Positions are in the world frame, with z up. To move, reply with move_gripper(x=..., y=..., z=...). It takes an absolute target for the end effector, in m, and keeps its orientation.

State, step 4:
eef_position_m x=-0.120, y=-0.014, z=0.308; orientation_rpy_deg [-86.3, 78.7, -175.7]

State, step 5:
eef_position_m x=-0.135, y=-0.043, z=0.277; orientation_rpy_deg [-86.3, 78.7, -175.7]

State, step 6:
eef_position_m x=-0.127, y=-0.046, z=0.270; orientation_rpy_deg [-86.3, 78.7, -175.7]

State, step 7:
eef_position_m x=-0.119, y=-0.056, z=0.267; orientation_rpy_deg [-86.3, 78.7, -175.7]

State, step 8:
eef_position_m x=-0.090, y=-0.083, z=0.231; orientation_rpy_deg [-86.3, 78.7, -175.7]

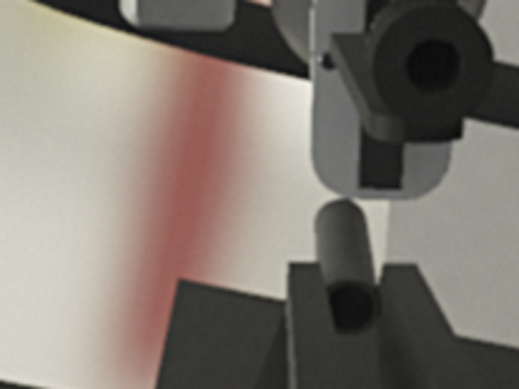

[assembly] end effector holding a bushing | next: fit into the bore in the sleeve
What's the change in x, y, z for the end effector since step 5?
x=0.045, y=-0.040, z=-0.046
